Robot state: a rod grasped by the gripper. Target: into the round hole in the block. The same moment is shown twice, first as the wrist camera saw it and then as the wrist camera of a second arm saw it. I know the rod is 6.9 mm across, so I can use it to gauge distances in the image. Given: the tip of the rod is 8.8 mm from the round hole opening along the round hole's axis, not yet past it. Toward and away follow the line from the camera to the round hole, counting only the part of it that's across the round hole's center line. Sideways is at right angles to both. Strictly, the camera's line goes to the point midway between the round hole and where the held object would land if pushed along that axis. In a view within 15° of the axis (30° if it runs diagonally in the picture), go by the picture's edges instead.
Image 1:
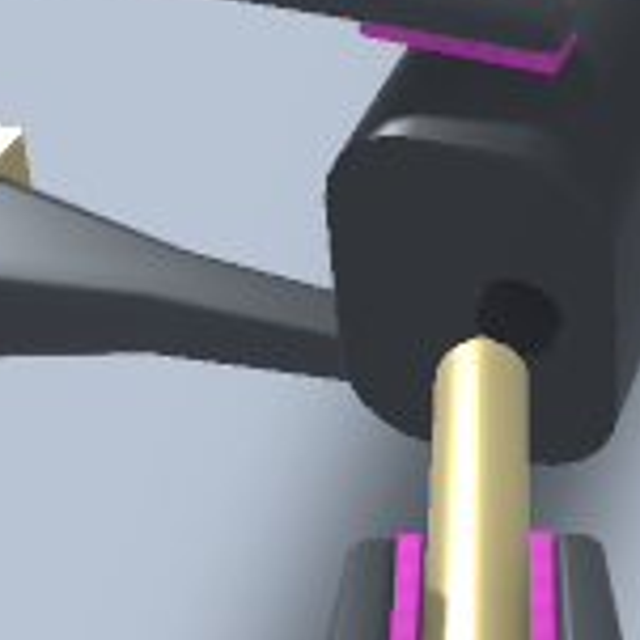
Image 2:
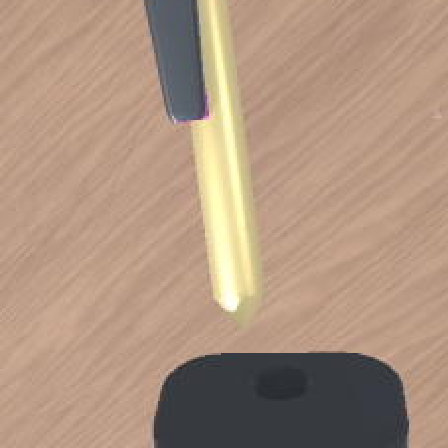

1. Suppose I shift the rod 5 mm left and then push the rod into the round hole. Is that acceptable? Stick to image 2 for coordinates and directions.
No. That move goes the wrong way. Tilt the rod's rear end 6° right and 19° closer to the camera, pivoting on its tip. Shift the rod 5 mm right. Then slide it straight in.
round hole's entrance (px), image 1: [518, 318]
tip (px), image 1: [482, 346]
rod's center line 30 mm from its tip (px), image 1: [476, 623]
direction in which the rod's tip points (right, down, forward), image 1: [-0.03, -0.37, 0.93]
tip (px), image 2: [243, 324]
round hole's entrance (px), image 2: [281, 383]
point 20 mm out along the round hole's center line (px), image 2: [278, 247]
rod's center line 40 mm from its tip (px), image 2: [203, 24]
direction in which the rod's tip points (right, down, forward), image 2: [0.13, 0.99, -0.01]
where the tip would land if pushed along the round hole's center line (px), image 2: [245, 382]
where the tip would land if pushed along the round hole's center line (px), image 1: [518, 272]
